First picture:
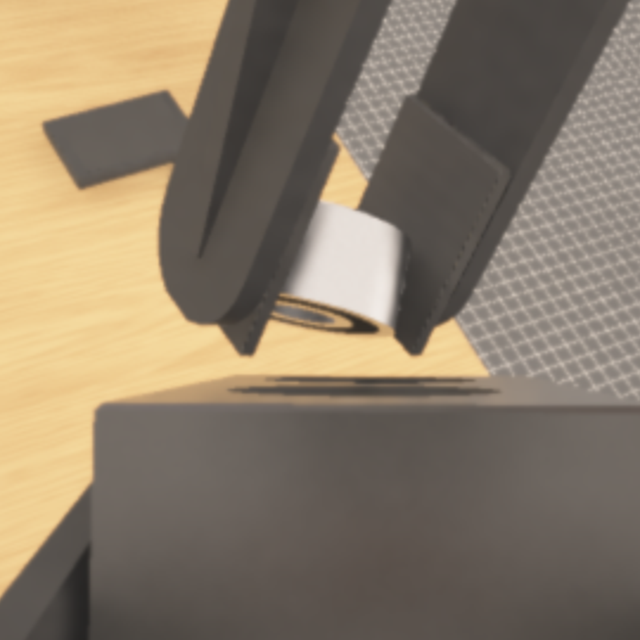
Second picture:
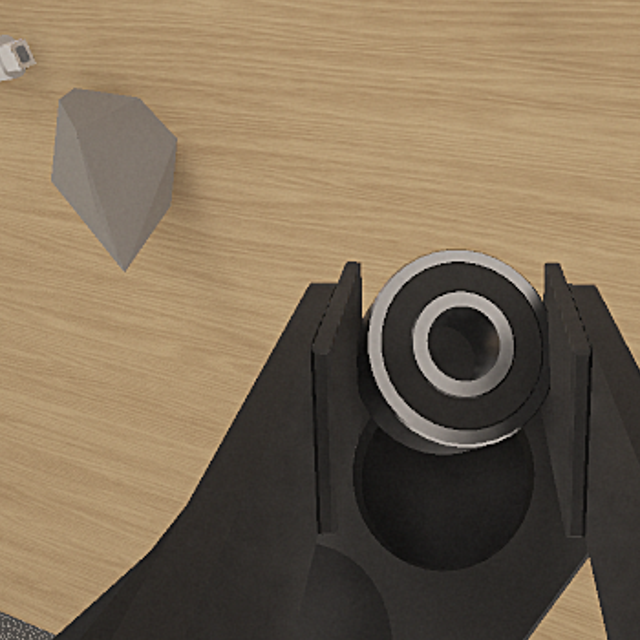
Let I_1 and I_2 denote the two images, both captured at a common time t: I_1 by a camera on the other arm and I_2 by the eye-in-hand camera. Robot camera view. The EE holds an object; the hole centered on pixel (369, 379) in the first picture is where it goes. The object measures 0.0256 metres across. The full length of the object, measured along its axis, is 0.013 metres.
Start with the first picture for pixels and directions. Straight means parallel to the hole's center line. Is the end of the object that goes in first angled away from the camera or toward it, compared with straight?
toward
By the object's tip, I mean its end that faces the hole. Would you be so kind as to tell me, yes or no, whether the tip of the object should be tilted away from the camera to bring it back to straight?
Yes
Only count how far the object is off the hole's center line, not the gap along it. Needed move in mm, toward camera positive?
11.1 mm
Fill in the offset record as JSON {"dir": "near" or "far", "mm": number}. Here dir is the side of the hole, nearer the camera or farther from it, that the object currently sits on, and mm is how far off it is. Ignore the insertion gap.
{"dir": "far", "mm": 11.1}
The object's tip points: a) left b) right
a
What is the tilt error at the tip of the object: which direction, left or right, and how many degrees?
Left, 12°
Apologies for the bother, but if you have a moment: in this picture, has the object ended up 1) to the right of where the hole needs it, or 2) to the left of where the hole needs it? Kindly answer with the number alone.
2
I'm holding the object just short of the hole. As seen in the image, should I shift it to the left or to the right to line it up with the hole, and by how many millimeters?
To the right, 9.0 mm
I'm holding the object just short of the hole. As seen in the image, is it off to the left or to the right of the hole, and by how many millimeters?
To the left, 9.0 mm
